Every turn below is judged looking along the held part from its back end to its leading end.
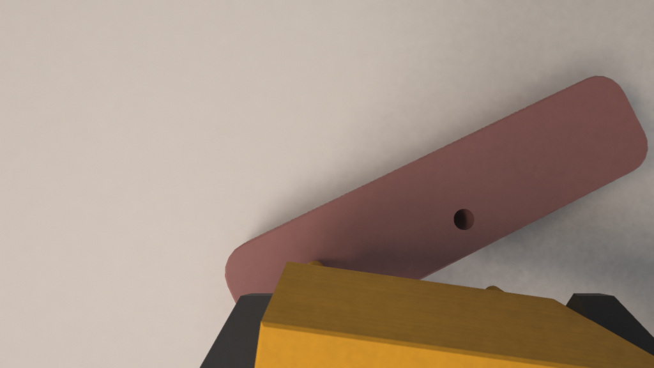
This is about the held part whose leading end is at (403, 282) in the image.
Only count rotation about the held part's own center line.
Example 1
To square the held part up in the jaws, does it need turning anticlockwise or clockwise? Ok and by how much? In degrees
anticlockwise, 8°
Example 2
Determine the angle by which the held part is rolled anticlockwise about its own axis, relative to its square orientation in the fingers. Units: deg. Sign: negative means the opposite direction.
-8
